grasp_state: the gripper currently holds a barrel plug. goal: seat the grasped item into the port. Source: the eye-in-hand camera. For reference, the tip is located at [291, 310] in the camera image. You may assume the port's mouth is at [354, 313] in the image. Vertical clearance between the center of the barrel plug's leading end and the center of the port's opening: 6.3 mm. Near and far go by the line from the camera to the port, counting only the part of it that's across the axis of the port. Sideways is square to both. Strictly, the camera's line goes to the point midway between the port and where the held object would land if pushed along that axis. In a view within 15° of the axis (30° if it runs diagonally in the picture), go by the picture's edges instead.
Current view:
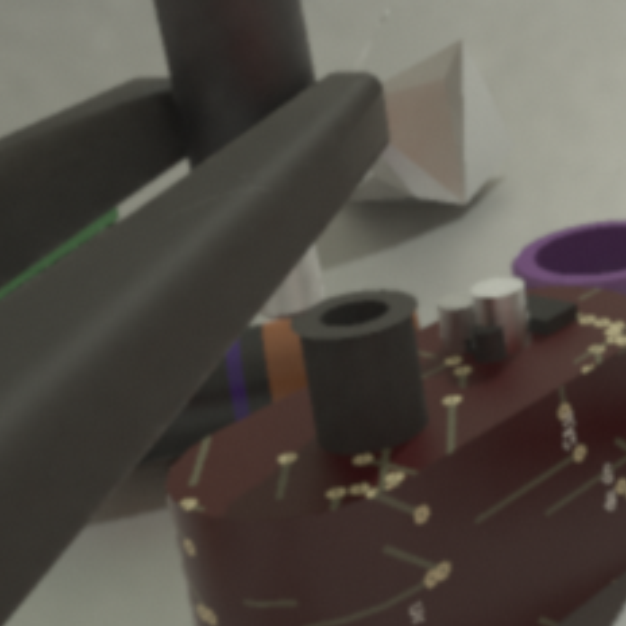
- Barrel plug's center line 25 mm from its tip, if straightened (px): [241, 25]
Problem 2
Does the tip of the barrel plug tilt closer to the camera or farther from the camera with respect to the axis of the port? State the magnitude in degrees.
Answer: 0°
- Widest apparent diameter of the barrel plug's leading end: 51 px
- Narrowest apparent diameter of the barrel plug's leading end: 16 px
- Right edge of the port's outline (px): [389, 306]
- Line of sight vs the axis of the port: 68°
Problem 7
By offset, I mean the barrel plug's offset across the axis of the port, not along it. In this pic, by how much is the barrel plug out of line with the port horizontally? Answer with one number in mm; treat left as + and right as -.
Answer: +5.0 mm
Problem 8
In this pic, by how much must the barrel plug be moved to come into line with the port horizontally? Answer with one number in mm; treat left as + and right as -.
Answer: -5.0 mm
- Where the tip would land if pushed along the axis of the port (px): [302, 377]
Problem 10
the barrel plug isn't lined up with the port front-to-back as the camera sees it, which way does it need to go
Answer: back, away from the camera
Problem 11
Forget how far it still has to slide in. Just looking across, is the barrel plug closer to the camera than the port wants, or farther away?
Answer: closer
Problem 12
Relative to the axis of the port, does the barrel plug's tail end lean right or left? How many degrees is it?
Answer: Left, 1°
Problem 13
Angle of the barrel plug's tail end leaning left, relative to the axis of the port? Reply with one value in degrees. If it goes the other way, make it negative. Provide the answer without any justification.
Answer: 1
